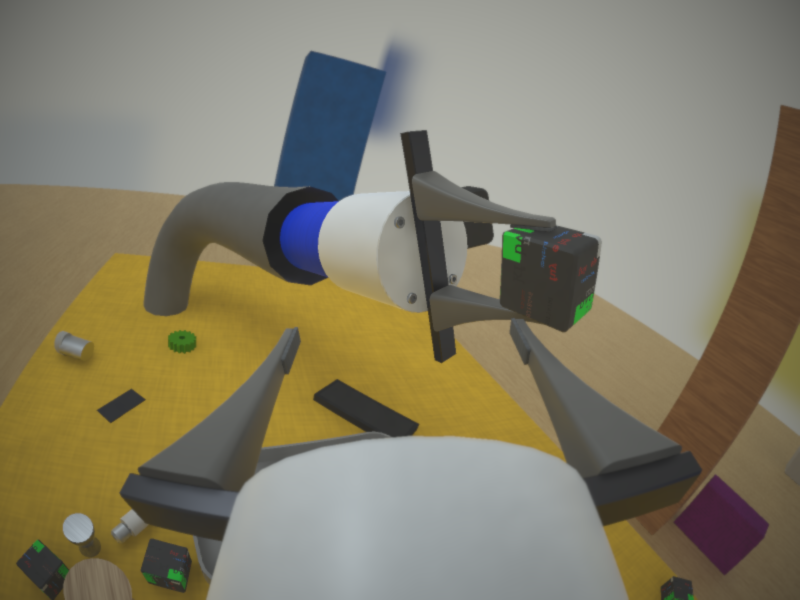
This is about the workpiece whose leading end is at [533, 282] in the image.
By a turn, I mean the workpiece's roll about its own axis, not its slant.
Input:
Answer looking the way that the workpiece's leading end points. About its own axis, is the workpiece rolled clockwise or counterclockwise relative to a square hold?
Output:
Counterclockwise
